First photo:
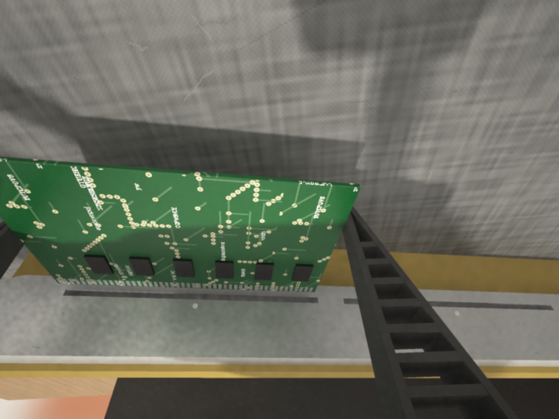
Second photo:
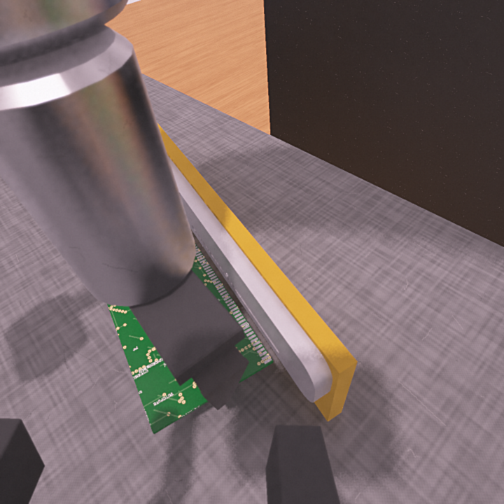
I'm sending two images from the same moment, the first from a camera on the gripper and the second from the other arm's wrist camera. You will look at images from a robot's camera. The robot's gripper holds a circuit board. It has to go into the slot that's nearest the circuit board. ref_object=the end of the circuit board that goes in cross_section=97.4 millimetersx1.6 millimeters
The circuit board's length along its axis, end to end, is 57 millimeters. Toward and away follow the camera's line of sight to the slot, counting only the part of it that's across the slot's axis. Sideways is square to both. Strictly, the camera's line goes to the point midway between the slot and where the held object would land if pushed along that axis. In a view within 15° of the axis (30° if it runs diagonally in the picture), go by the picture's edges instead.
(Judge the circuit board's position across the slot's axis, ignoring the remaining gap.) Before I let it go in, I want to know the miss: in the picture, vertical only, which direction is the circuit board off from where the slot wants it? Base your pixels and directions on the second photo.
Down
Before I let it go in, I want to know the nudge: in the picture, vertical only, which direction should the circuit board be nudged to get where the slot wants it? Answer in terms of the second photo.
Up
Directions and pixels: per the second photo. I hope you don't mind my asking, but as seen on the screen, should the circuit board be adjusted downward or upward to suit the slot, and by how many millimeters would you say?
Upward, 3 mm
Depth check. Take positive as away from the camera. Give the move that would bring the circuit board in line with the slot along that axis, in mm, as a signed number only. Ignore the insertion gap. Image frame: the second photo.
-1
